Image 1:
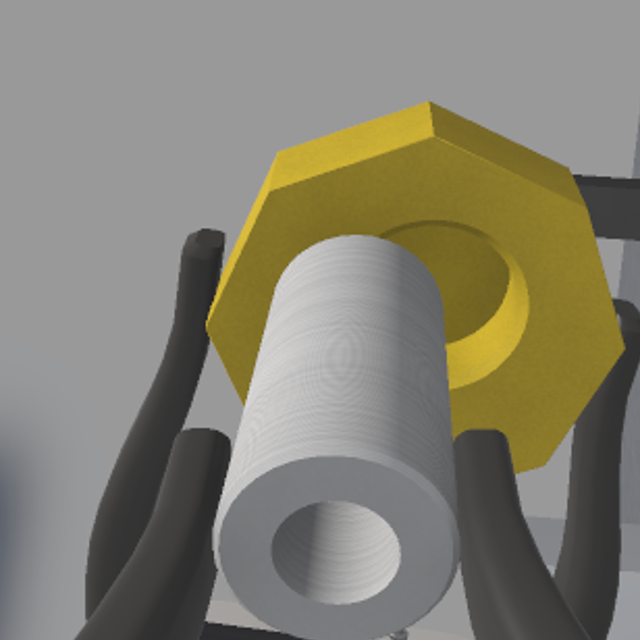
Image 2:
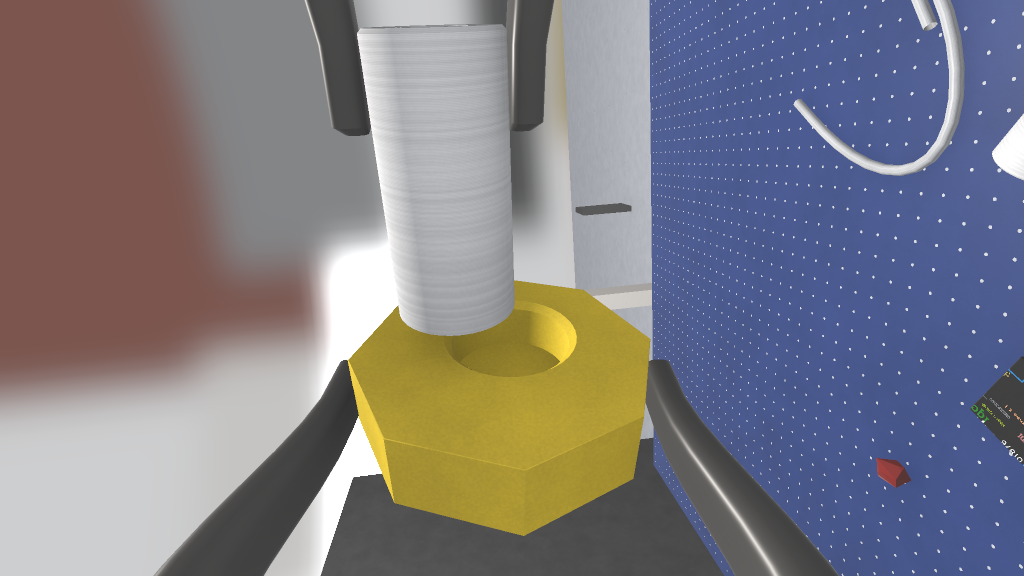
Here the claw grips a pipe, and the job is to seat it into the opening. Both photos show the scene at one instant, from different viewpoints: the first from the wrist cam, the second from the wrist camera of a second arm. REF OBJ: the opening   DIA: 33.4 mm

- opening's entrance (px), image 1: (431, 309)
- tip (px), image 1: (357, 314)
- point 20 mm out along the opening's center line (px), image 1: (437, 362)
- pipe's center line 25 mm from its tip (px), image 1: (351, 382)
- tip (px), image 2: (457, 304)
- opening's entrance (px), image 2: (510, 334)
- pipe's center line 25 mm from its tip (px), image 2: (449, 218)
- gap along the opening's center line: 9.2 mm
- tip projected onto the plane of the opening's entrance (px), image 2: (459, 331)
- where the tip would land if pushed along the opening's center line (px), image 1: (358, 292)
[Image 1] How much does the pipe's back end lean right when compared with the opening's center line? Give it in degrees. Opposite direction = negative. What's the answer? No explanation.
-1
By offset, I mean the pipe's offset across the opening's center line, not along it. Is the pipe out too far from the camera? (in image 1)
No
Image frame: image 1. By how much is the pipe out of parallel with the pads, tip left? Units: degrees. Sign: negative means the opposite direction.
-2
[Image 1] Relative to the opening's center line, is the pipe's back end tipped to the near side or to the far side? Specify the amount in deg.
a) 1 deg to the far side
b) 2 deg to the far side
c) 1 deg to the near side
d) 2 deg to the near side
d
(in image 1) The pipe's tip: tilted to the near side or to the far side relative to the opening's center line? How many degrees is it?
2 deg to the far side
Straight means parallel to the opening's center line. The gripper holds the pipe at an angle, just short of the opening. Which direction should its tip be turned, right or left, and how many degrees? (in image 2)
Left, 2 degrees
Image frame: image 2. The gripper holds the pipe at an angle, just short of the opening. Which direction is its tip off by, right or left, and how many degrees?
Right, 2 degrees
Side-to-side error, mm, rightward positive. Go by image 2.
-14.5 mm
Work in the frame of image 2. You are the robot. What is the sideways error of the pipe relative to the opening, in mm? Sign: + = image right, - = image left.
-14.5 mm
